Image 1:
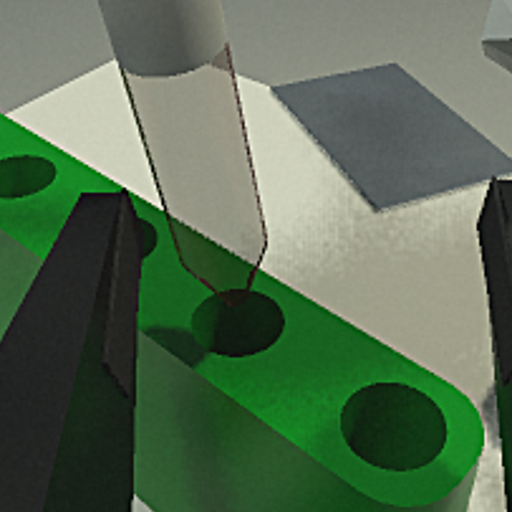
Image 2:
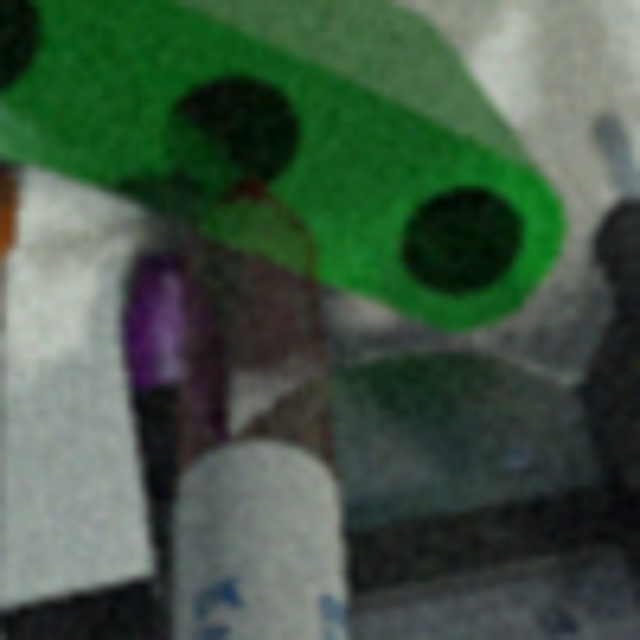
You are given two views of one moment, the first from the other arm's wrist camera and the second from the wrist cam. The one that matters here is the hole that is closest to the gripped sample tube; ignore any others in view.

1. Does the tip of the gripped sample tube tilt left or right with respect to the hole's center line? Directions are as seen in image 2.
right

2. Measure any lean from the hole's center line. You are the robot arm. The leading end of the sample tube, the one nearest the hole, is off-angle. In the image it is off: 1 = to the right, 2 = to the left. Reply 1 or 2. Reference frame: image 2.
1

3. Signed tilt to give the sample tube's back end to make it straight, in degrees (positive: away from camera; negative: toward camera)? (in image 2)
-6°

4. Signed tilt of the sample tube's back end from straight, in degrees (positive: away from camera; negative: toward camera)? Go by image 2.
+6°

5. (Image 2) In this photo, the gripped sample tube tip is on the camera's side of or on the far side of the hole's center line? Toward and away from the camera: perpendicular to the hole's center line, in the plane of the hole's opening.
far side

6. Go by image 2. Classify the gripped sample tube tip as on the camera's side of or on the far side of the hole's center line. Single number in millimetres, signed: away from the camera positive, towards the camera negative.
3.4
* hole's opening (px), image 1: (237, 321)
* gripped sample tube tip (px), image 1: (236, 298)
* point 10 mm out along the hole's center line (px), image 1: (236, 284)
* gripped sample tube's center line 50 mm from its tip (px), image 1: (180, 80)
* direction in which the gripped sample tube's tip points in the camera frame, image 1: [0.11, 0.75, 0.66]
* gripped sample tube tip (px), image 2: (247, 189)
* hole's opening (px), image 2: (232, 138)
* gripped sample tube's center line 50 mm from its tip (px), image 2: (256, 456)
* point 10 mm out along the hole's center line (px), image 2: (242, 169)
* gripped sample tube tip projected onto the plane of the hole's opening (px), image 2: (238, 159)
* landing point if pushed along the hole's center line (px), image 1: (237, 333)
